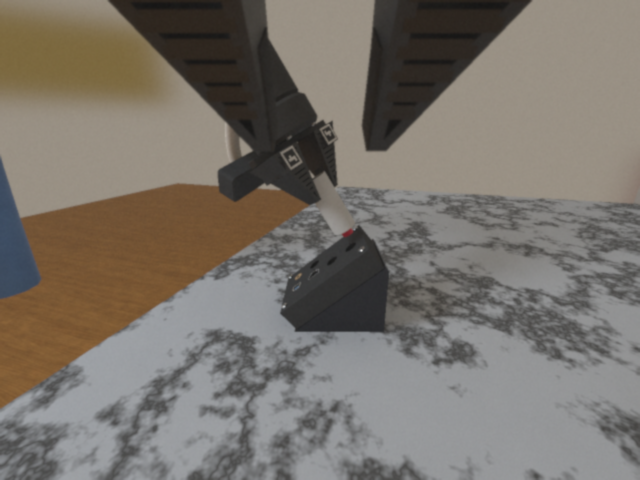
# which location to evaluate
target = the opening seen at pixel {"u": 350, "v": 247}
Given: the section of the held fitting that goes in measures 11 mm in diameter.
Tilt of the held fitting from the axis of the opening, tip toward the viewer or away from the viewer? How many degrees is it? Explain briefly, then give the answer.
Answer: If it were straight, the held fitting would be seen about 72° from end-on
It's seen about 73° from end-on
Its back end leans 73 - 72 = 1° away from the viewer, so its tip points toward the viewer
Final answer: 1° toward

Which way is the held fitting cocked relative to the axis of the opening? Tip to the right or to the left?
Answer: left
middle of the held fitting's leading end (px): [348, 233]
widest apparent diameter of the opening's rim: 13 px
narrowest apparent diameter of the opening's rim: 5 px
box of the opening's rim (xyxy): [345, 242, 355, 251]
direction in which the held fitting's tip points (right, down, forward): [0.53, 0.81, 0.26]
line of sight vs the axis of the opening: 70°
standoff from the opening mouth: 9.2 mm
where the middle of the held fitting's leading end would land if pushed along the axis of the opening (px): [354, 240]
